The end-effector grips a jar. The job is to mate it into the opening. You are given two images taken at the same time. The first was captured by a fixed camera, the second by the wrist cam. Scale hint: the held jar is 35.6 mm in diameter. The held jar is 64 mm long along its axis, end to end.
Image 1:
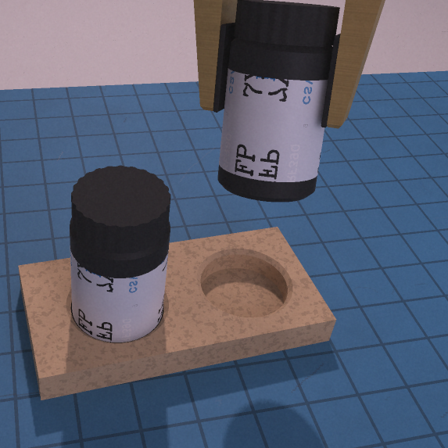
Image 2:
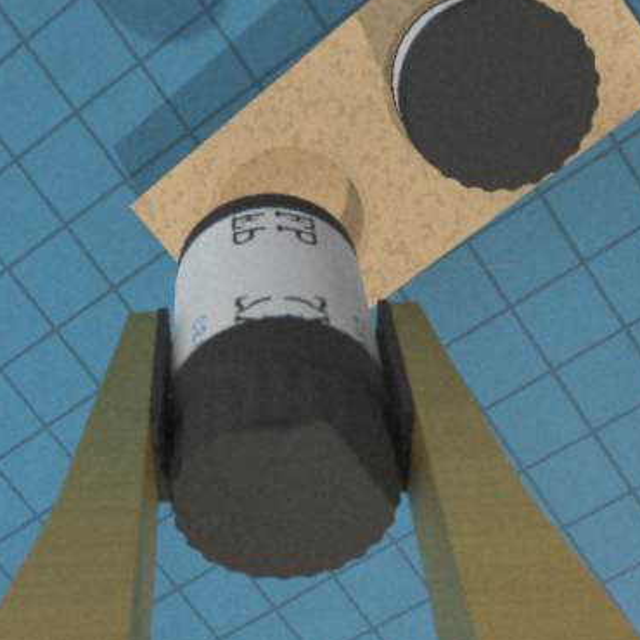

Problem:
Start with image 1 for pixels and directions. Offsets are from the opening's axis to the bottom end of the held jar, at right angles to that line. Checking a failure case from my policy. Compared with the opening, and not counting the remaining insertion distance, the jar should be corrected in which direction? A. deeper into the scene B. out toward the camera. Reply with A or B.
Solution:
A
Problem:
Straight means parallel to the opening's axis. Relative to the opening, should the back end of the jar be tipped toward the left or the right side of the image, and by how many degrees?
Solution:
Toward the right side, 5 degrees
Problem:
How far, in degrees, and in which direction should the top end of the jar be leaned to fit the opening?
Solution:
5° to the right
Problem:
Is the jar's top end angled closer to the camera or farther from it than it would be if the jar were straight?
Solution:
It's angled farther from the camera.
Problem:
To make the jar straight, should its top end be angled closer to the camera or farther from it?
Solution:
It should be angled closer to the camera.
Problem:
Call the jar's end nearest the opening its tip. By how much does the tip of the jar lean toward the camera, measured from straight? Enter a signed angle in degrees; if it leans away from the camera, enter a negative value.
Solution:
19°
